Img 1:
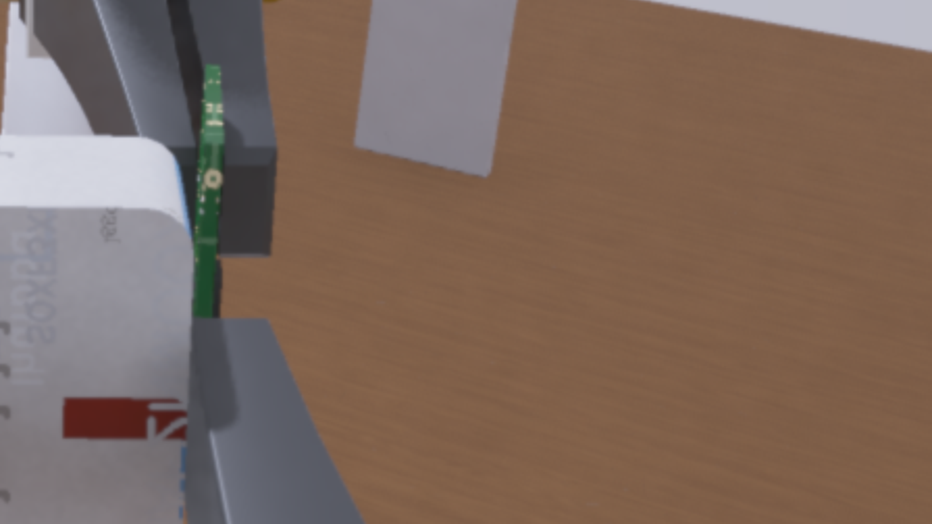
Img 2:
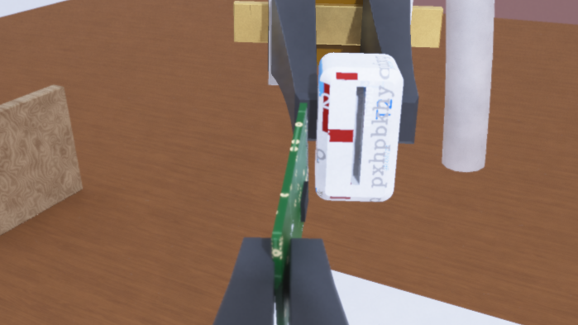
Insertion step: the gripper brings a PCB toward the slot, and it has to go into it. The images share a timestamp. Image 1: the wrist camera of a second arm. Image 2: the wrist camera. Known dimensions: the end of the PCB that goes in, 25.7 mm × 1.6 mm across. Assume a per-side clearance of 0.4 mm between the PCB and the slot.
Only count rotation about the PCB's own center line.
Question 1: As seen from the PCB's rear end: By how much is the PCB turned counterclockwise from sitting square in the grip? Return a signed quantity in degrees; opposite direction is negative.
3
